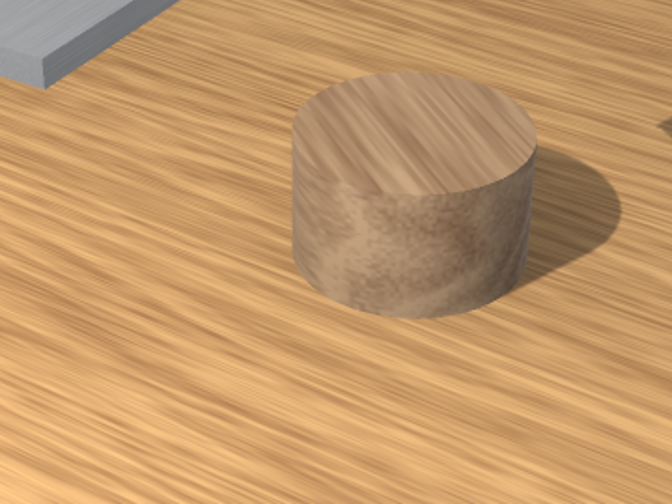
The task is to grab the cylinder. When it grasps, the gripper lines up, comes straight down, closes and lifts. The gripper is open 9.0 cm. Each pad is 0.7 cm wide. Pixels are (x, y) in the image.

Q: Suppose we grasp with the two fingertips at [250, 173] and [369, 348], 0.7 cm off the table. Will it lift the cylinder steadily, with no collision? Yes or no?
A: No
